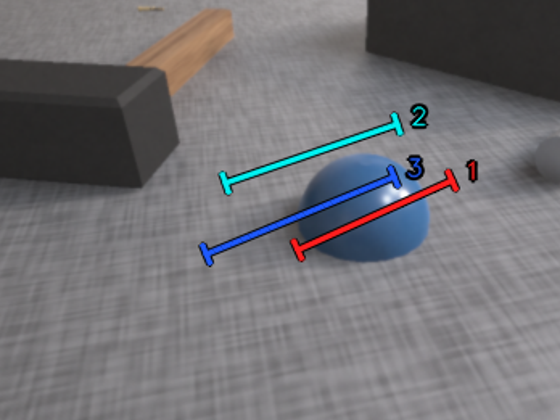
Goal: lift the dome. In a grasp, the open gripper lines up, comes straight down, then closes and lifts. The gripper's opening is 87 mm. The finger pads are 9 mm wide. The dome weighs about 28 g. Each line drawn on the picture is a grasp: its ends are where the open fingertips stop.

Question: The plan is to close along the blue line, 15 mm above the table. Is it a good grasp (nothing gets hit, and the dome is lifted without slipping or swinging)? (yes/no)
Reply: no
